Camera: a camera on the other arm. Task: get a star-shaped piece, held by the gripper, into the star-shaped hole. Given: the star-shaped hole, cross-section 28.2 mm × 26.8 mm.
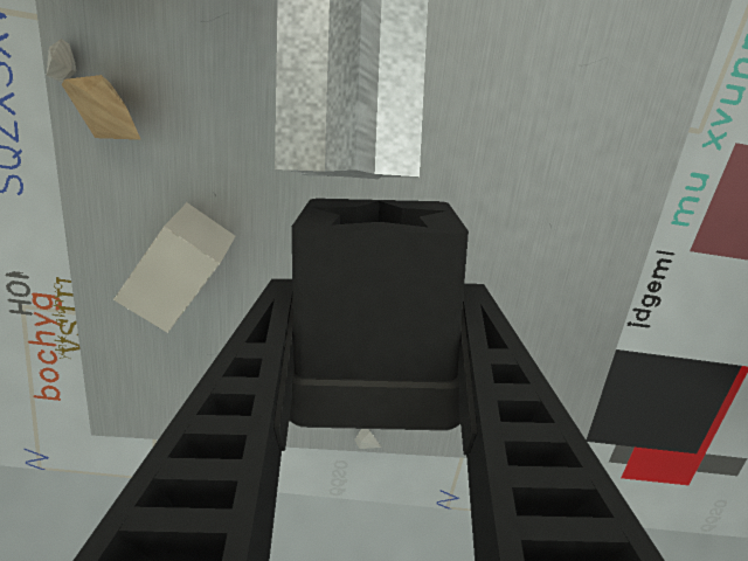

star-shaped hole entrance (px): (379, 213)
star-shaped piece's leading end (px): (345, 174)
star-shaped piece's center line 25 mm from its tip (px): (350, 40)
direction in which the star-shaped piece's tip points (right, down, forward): [-0.04, 0.99, 0.13]
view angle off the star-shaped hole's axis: 79.1°
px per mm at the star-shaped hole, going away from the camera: 1.0
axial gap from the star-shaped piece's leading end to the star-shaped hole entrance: 0.008 m
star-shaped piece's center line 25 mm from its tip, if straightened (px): (347, 35)
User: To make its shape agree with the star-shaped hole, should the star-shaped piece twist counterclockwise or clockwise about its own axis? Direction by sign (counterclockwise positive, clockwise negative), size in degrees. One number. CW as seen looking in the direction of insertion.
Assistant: 26.6
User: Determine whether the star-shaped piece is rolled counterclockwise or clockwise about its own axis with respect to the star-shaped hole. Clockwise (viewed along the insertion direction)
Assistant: clockwise
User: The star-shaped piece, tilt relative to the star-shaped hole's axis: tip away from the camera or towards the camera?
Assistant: towards
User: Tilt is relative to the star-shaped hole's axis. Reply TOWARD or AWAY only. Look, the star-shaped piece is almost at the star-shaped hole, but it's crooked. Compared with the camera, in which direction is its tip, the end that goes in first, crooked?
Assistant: TOWARD
